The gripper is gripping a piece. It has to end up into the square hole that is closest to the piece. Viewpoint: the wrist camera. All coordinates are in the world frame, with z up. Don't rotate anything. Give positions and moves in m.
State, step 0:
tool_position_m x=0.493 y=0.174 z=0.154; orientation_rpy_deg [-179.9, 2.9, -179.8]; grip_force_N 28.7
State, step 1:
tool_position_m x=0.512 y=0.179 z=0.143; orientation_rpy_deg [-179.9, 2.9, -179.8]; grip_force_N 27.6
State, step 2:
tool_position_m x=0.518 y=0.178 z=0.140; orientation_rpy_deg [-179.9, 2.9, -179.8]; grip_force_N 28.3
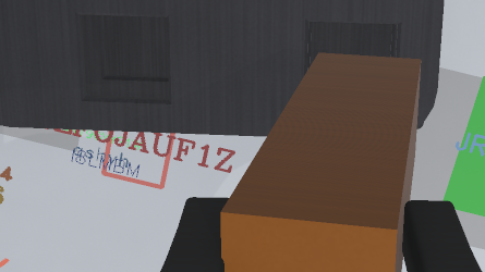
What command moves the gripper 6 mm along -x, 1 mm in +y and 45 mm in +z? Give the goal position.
x=0.512 y=0.179 z=0.185
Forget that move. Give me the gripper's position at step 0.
x=0.493 y=0.174 z=0.154
